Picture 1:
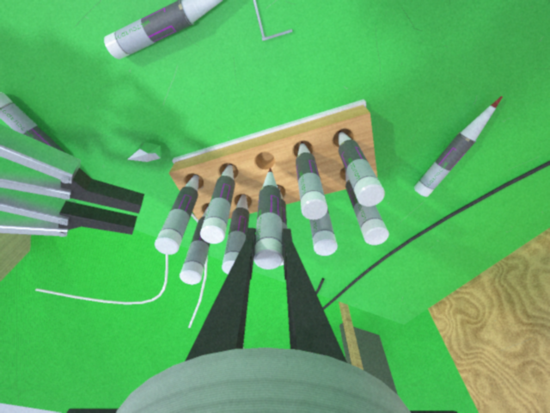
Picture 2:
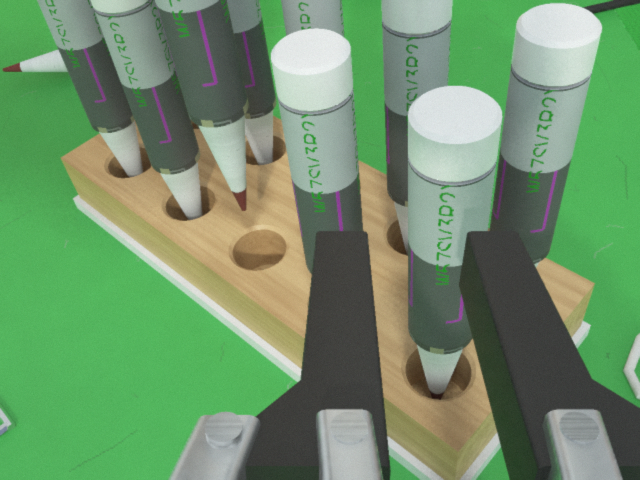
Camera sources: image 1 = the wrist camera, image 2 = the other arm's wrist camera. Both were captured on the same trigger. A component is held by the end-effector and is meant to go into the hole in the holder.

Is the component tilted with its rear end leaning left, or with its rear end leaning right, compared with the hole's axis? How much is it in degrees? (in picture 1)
0 degrees

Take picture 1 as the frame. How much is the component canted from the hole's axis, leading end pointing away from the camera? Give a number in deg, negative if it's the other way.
0

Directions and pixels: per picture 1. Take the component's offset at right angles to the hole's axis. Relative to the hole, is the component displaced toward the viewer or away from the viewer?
Toward the viewer

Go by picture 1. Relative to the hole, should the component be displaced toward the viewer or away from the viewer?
Away from the viewer
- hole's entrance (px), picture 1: [265, 161]
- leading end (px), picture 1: [270, 168]
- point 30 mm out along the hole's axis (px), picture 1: [264, 177]
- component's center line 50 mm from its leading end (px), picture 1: [269, 198]
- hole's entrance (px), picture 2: [258, 247]
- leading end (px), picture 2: [244, 209]
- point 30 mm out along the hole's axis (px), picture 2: [244, 186]
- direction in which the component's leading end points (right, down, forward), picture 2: [0.09, 0.67, 0.73]
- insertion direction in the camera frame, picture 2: [0.09, 0.67, 0.73]
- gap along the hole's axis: 15.2 mm
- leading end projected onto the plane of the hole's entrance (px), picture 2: [251, 238]
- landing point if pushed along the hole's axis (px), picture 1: [270, 161]
